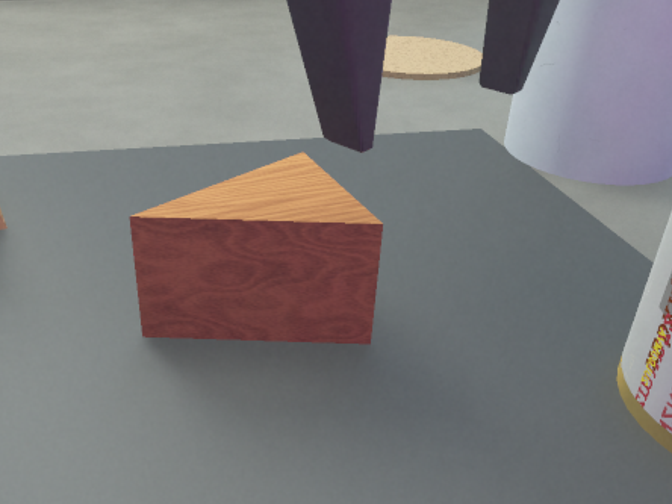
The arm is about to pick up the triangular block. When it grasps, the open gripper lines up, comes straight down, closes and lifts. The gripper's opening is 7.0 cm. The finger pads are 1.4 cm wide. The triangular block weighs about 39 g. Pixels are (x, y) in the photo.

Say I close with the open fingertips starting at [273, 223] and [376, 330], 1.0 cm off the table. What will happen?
It's held firmly, and lifts cleanly.
